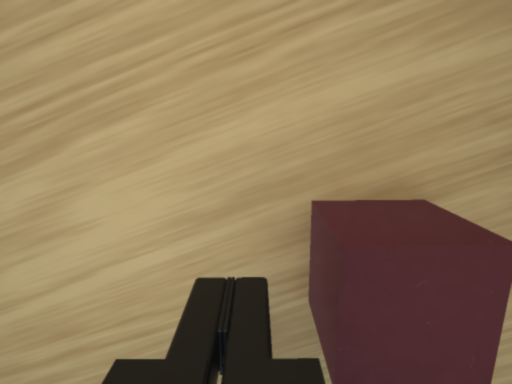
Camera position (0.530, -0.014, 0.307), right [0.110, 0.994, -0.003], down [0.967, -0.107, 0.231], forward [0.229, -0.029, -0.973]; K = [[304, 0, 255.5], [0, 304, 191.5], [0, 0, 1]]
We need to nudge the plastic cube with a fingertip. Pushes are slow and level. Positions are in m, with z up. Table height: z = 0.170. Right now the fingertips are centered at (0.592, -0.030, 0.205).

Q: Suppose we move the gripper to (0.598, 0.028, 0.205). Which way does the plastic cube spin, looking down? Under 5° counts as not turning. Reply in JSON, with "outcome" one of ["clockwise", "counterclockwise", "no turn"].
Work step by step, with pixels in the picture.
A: The push goes from (231, 294) to (387, 291).
In the picture, it goes mostly right.
The center of mass is at (386, 280). Projected to the push's height, it's at (395, 291).
The push's line passes through the center of mass.
Pushing right, through the center of mass, slides it with almost no turn.
Answer: {"outcome": "no turn"}
